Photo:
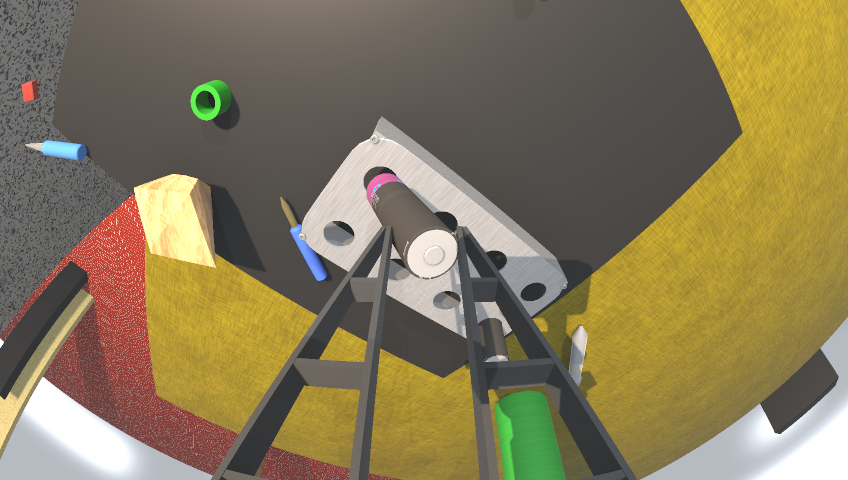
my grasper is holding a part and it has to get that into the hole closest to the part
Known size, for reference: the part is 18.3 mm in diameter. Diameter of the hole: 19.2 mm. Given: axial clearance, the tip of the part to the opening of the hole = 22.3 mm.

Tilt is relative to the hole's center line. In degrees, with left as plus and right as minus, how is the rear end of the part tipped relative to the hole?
-16°
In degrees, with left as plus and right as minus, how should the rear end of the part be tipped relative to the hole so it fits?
+16°
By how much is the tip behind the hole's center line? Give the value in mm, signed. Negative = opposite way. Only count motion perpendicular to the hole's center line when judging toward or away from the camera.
-6.5
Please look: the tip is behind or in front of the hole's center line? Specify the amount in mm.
in front, 6.5 mm
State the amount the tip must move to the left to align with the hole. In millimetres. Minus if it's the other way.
3.1
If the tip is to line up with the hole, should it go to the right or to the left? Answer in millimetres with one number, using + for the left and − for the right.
3.1
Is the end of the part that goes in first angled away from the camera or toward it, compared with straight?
away
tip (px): (385, 191)
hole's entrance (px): (380, 182)
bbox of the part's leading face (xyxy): [366, 173, 403, 209]
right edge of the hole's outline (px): (398, 186)
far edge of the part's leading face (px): (382, 209)
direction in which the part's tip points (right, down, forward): [-0.32, -0.42, 0.85]
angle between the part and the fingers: 21°
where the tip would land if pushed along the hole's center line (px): (388, 173)
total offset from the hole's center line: 7.2 mm
